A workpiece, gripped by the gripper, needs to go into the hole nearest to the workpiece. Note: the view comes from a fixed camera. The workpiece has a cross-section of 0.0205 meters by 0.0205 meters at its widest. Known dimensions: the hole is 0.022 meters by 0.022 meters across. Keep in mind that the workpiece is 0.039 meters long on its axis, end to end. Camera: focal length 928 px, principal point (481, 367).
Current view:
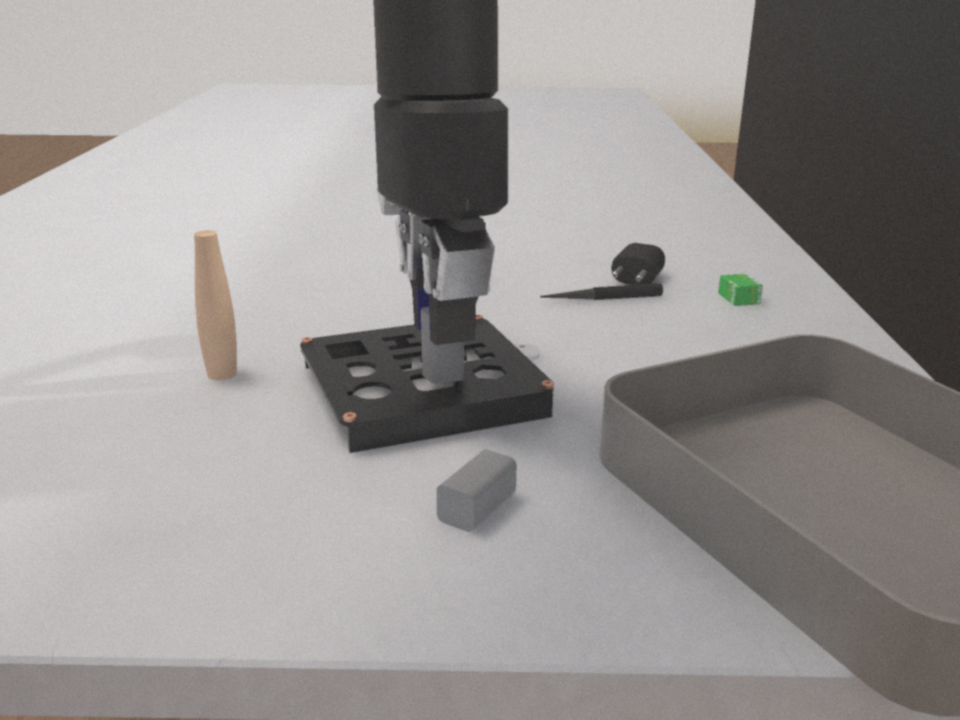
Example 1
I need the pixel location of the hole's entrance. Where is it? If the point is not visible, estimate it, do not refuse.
(432, 380)
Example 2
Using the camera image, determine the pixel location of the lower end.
(443, 376)
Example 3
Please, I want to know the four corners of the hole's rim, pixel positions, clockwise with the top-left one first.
(408, 375), (444, 370), (457, 385), (419, 391)
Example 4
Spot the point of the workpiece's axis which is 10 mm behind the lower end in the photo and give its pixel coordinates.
(443, 359)
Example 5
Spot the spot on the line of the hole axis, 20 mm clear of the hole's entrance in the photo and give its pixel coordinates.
(431, 348)
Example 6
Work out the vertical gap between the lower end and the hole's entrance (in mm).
1.1
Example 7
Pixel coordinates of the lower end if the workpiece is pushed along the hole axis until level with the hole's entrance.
(443, 378)
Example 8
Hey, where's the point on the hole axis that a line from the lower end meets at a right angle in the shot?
(432, 378)
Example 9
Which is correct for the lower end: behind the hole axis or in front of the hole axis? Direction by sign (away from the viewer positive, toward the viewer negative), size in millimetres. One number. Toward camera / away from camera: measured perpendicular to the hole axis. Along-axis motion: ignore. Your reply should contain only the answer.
3.3
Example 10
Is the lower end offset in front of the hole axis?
No
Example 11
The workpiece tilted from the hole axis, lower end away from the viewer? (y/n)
No
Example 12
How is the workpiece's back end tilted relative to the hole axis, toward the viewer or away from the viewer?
Away
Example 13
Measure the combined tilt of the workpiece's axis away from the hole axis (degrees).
4.8
